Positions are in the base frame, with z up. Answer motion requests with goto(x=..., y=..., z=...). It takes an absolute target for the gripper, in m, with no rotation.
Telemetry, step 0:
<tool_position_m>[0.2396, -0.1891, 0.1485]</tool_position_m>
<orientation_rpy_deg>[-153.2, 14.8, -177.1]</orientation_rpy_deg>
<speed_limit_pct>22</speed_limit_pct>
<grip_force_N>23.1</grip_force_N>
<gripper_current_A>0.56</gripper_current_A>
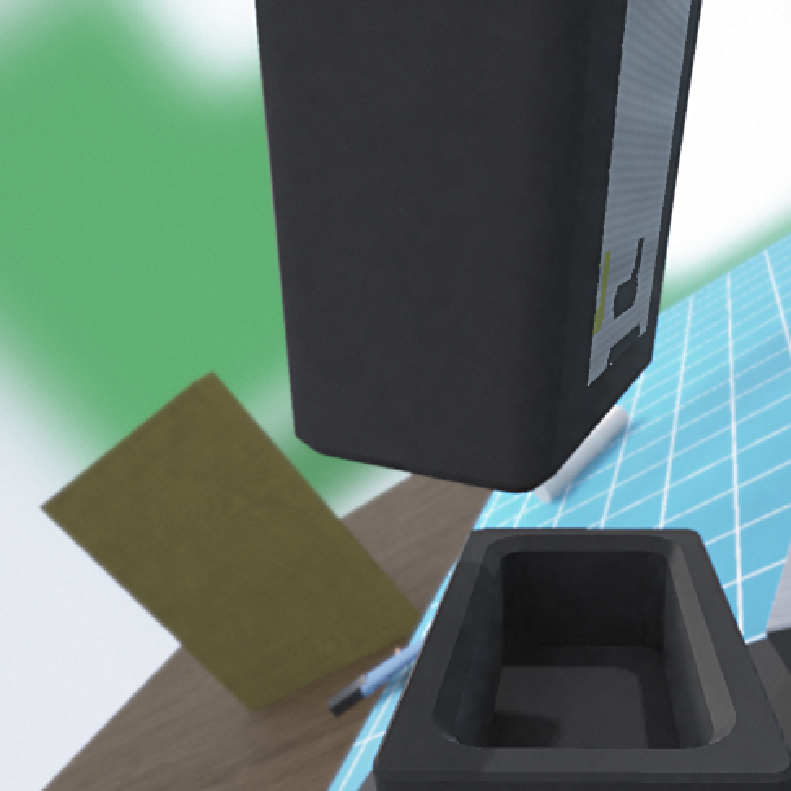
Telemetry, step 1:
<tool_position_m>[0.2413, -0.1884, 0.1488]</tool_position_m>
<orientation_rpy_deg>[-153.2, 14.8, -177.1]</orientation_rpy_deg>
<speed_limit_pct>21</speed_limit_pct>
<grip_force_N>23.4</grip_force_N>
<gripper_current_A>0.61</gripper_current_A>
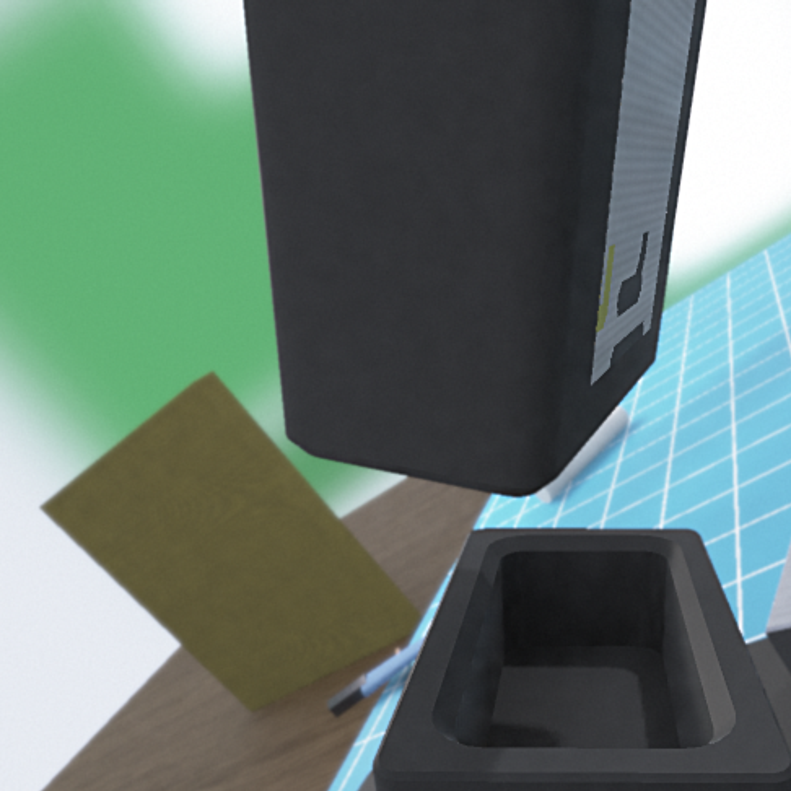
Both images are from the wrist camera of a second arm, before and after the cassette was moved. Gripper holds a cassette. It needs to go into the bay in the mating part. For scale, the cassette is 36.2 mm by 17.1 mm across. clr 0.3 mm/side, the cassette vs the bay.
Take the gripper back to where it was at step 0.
goto(x=0.2396, y=-0.1891, z=0.1485)

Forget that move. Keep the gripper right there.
goto(x=0.2413, y=-0.1884, z=0.1488)
